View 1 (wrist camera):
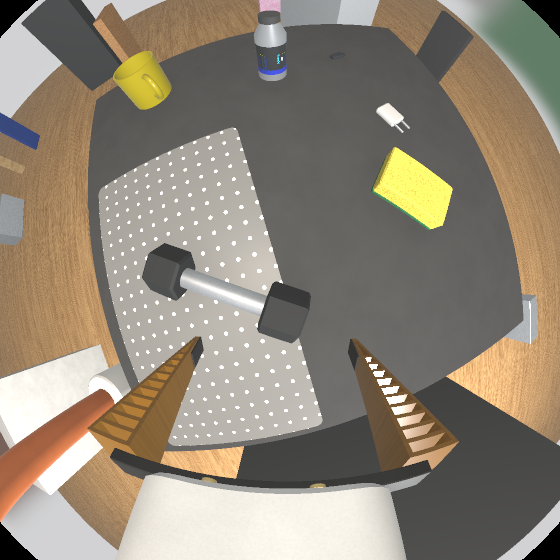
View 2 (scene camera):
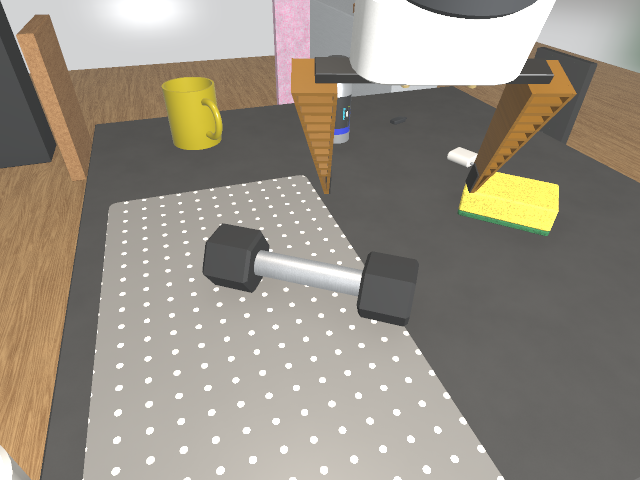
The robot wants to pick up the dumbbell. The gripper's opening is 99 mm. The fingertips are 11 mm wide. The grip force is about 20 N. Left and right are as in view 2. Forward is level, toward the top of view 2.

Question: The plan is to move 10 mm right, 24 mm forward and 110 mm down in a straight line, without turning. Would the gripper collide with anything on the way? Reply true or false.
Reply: true
